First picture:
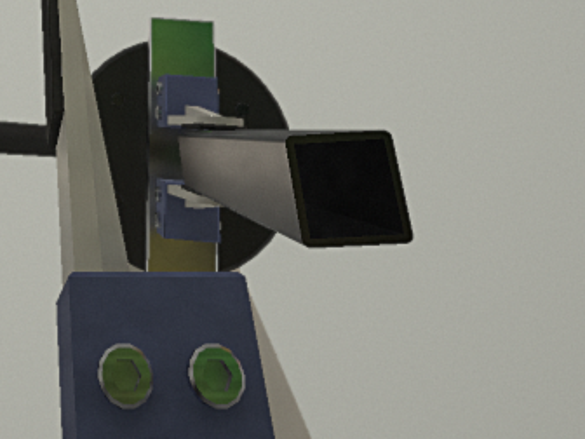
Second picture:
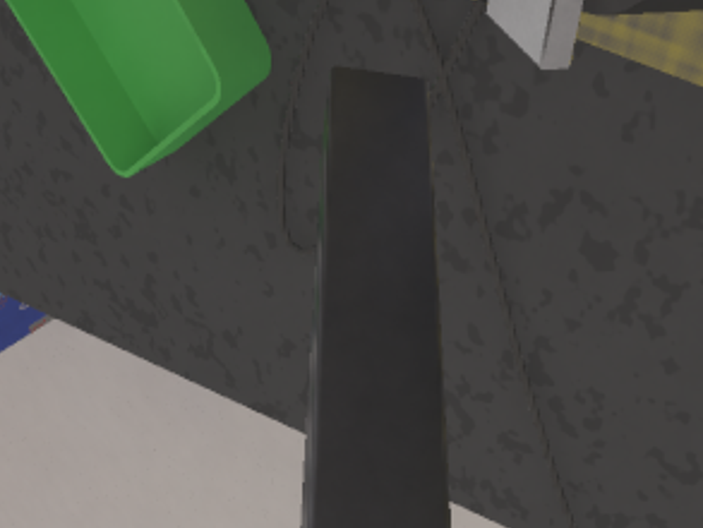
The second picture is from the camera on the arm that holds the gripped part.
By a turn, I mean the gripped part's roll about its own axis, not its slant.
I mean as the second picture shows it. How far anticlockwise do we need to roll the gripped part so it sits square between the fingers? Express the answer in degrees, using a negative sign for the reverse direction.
7.8
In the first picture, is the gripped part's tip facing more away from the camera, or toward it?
toward
